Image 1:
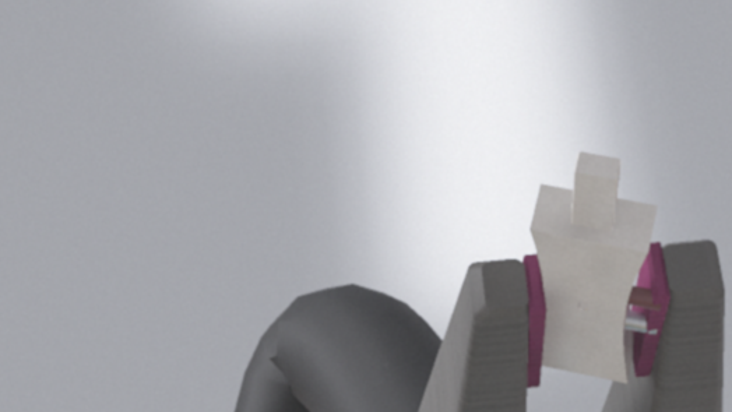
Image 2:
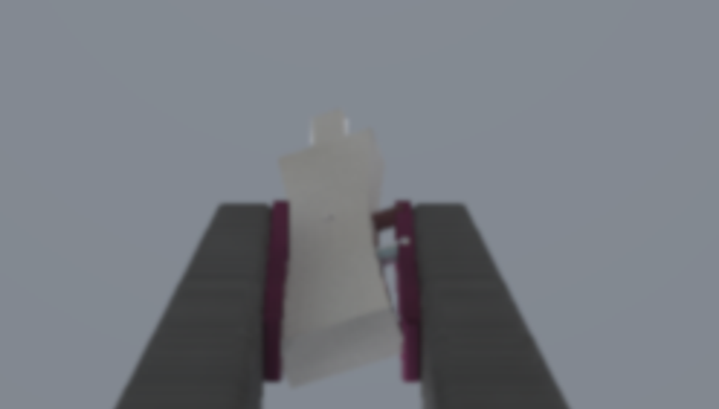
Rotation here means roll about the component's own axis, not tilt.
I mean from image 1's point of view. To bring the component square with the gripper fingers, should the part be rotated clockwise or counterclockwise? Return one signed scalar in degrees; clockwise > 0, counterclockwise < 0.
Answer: -18.9

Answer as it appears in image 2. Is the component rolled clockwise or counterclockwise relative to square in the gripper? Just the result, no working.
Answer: counterclockwise

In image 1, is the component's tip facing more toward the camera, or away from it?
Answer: toward

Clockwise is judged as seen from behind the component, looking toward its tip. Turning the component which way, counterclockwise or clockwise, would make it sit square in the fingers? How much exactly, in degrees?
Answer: clockwise, 18.9°

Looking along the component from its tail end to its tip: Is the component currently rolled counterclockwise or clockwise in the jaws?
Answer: counterclockwise

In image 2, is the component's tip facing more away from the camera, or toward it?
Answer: away
